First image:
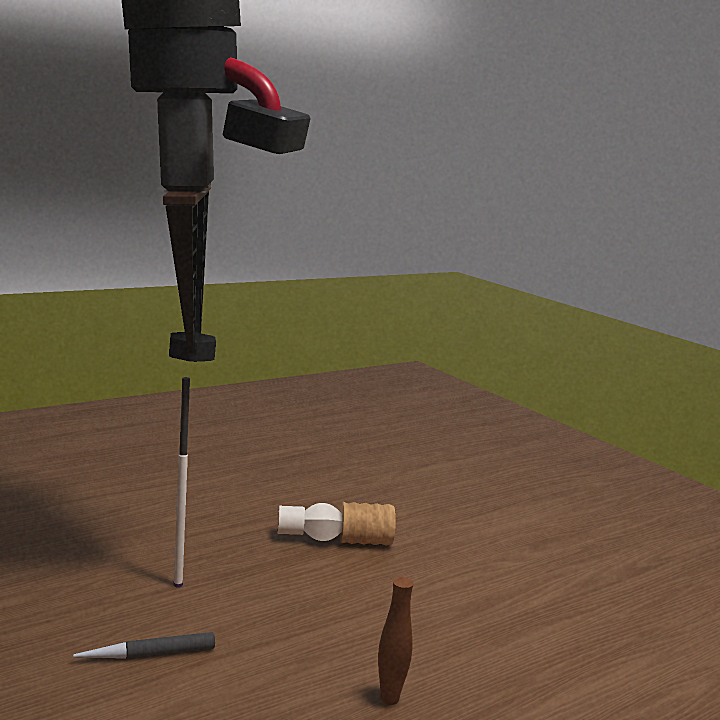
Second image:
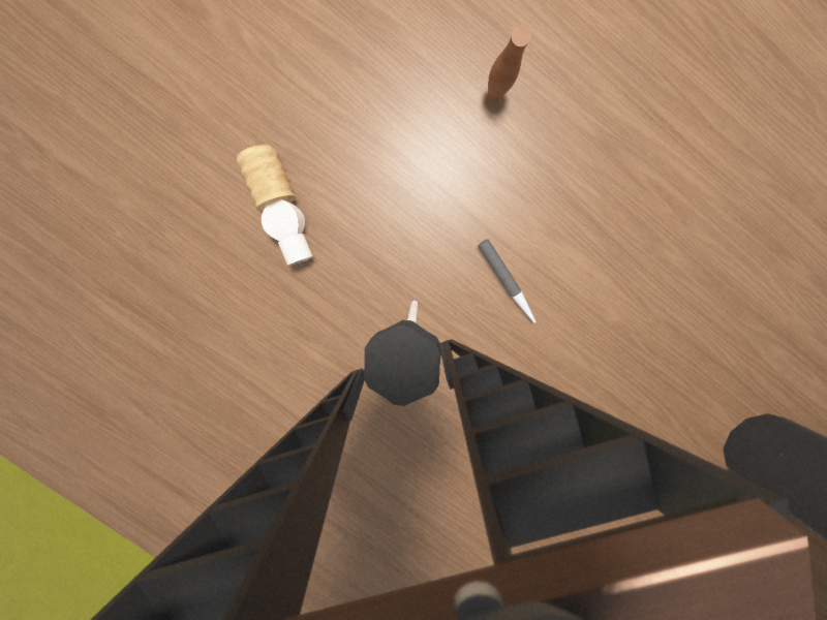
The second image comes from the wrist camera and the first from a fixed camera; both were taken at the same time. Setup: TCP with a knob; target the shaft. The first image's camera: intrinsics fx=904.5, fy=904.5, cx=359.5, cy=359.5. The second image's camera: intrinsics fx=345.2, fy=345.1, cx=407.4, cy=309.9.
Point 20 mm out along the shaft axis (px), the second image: [404, 366]
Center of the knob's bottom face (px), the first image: [191, 356]
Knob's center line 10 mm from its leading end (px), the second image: [402, 363]
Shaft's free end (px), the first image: [186, 378]
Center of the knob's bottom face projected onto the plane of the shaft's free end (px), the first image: [190, 379]
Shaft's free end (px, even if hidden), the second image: [406, 353]
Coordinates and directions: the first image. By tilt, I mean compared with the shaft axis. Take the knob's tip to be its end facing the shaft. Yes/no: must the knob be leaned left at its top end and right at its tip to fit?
yes
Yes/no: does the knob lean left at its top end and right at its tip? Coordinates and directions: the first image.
no
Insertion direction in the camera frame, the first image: [-0.09, 0.96, 0.28]
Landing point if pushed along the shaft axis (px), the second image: [407, 346]
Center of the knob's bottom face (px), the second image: [405, 357]
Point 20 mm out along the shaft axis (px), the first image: [187, 351]
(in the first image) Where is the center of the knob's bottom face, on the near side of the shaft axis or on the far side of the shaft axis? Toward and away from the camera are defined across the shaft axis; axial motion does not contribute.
Near side
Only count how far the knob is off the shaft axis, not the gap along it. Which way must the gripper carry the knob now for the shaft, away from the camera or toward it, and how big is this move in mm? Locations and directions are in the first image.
Away from the camera, 1.9 mm.
